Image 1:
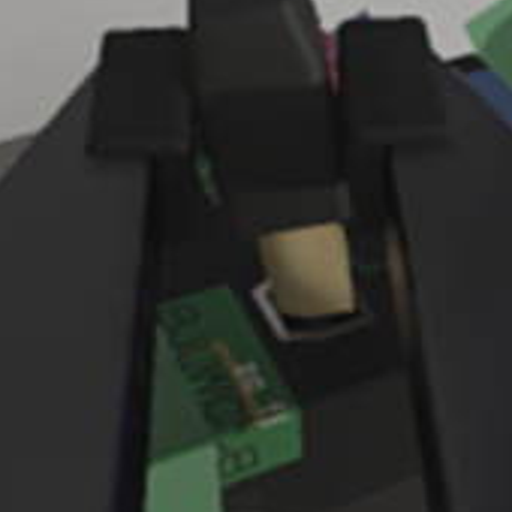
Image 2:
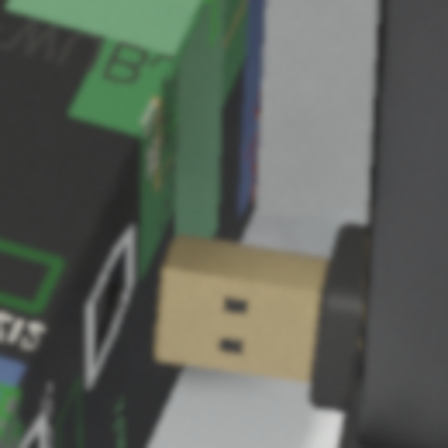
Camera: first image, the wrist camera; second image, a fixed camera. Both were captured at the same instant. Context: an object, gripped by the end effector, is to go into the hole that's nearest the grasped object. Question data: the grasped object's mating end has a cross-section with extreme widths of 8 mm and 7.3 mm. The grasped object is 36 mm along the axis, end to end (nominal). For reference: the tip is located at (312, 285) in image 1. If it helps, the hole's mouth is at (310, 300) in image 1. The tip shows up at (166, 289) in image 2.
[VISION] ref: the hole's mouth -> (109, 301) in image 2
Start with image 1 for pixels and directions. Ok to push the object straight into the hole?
No. Tilt the object's tail end 9° right and 4° away from the camera, pivoting on its tip. Roll it 21° counterclockwise, as seen from its tail end. Move the object 2.6 mm away from the camera. Then guide it straight in.
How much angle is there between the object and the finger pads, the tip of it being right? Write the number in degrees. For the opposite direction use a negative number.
9
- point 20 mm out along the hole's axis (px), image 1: (304, 134)
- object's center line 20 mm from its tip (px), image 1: (272, 125)
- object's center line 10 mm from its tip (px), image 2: (297, 309)
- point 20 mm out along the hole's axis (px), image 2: (359, 375)
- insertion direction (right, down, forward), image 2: [-0.94, -0.29, 0.18]
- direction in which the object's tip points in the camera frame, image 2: [-0.98, -0.16, 0.09]
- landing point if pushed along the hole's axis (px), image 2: (113, 273)
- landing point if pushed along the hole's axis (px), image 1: (314, 319)
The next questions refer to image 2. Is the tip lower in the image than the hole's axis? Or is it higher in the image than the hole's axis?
higher
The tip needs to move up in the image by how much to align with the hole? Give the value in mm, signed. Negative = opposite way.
-2.0
